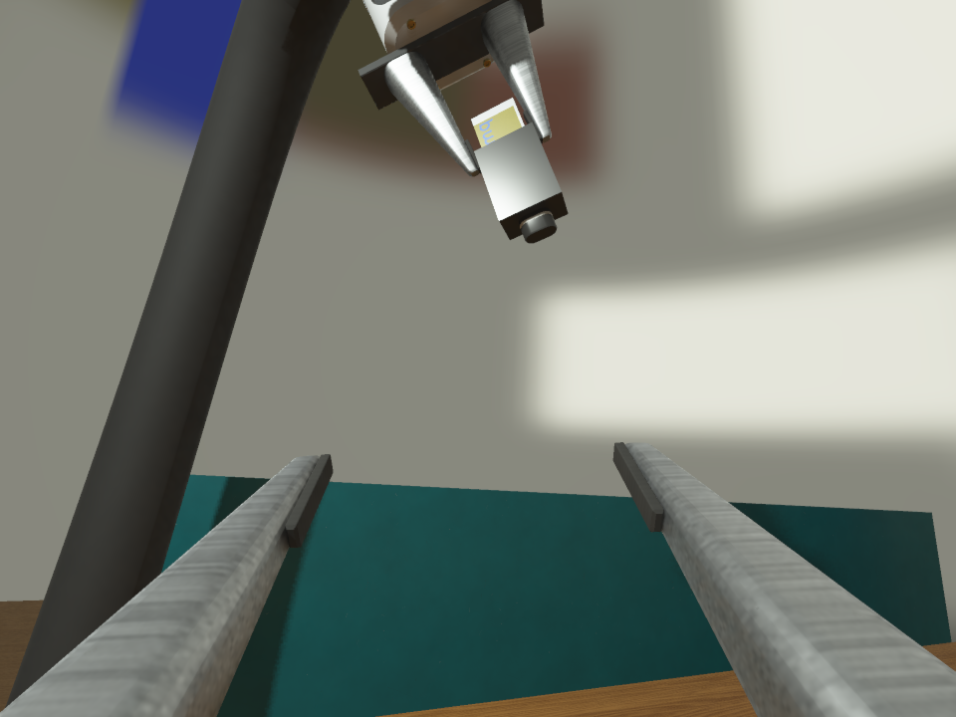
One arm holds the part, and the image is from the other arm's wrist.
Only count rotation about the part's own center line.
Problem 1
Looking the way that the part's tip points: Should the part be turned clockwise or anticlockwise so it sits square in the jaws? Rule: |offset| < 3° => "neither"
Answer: Anticlockwise
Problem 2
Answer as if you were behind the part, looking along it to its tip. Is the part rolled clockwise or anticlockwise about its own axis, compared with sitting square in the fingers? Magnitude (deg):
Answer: Clockwise, 6°
